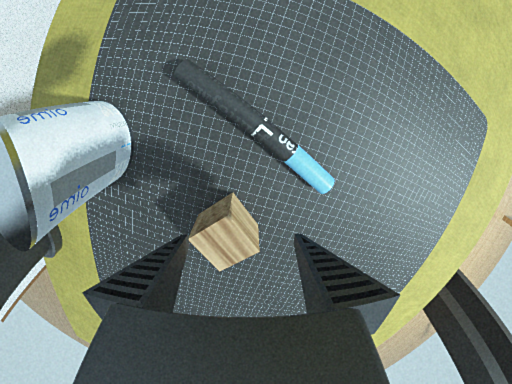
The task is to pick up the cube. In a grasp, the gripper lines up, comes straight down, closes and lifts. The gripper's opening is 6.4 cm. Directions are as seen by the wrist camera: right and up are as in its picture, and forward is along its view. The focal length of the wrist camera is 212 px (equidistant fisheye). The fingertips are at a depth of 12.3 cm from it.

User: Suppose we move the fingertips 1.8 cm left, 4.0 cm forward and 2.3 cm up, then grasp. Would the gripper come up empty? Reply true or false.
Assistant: true

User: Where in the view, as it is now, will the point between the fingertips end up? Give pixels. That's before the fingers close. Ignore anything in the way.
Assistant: [221, 199]

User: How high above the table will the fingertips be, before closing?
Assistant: 0.9 cm
